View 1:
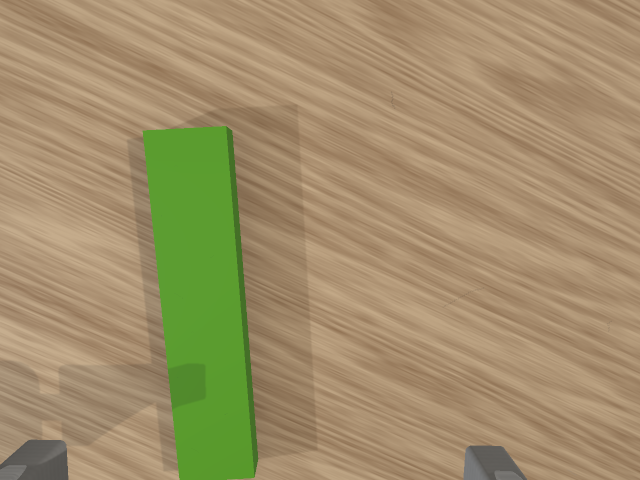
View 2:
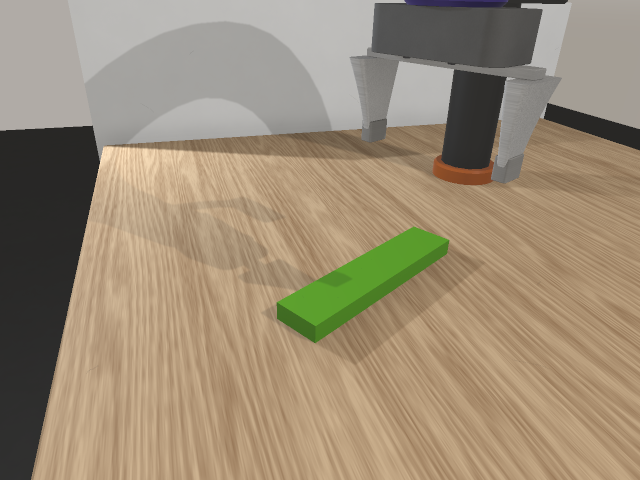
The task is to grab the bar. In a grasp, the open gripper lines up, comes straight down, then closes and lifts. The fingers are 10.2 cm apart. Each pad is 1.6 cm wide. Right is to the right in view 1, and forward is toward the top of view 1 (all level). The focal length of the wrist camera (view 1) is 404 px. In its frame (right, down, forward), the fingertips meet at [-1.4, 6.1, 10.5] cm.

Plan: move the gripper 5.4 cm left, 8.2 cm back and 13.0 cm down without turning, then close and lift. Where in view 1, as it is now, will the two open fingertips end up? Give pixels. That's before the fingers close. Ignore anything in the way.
[118, 450] and [288, 452]

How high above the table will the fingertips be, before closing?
0.4 cm

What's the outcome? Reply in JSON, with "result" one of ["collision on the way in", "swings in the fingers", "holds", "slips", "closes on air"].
{"result": "holds"}

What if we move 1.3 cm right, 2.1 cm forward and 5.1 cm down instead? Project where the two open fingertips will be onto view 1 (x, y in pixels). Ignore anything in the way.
[180, 328] and [450, 333]

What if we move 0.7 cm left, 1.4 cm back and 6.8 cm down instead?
[151, 392] and [388, 396]

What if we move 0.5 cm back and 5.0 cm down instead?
[149, 393] and [414, 397]

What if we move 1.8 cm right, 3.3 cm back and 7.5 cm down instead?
[214, 424] and [438, 427]

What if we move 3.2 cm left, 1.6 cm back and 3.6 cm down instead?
[41, 444] and [333, 448]

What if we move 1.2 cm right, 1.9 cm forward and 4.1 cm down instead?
[168, 341] and [455, 346]

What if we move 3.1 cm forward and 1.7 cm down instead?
[96, 333] and [445, 339]
